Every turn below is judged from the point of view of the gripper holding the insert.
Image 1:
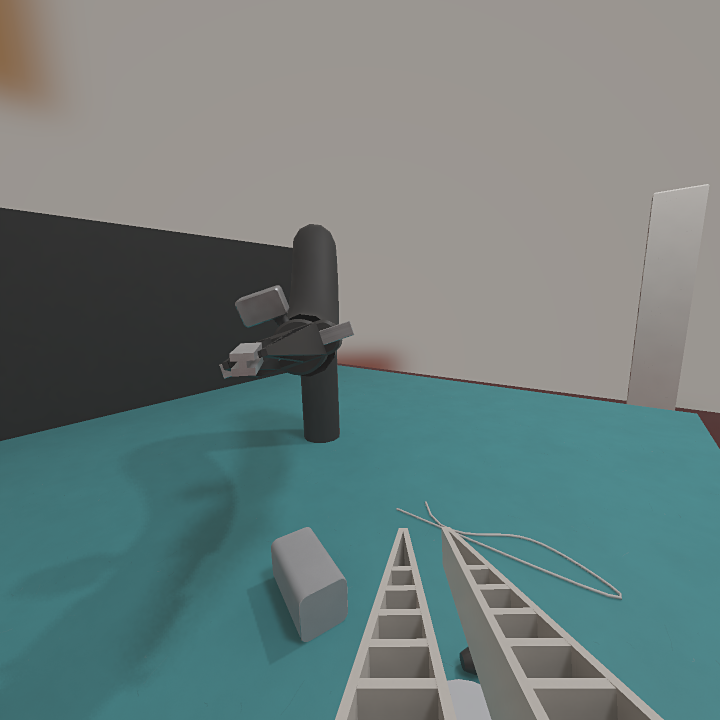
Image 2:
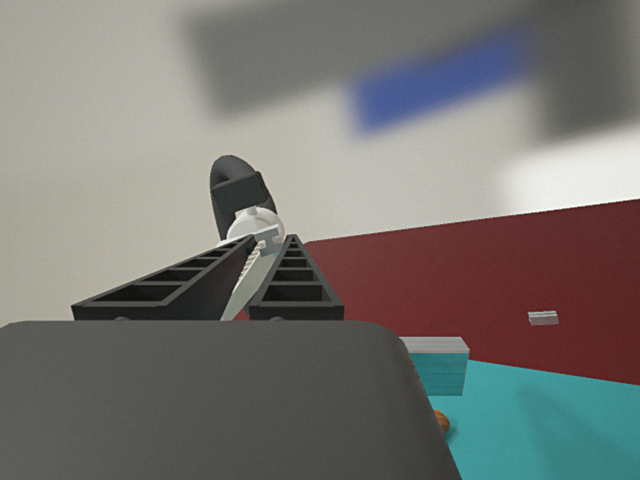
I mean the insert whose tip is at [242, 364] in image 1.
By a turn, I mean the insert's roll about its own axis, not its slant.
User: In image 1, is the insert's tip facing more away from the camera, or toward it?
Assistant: Toward
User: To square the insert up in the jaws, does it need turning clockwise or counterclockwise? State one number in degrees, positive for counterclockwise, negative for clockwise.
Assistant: -17.4
